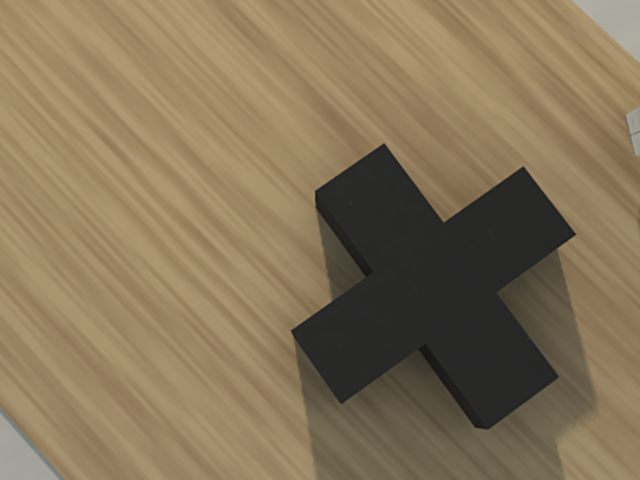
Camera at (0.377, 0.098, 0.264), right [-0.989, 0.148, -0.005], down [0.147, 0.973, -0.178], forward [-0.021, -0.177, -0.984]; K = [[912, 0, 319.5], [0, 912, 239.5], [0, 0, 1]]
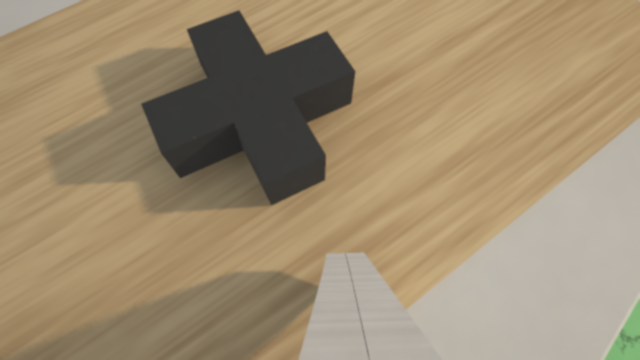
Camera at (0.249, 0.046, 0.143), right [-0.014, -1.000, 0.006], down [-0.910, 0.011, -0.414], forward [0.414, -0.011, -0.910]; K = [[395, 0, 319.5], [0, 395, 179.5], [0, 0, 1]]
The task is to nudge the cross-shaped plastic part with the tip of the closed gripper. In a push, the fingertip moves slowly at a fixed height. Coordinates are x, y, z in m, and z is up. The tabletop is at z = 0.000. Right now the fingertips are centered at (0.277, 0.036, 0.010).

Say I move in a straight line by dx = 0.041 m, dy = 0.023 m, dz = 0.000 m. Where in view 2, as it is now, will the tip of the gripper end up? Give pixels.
(281, 159)

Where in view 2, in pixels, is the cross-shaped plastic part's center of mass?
(254, 103)

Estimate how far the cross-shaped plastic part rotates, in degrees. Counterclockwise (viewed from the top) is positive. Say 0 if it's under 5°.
0
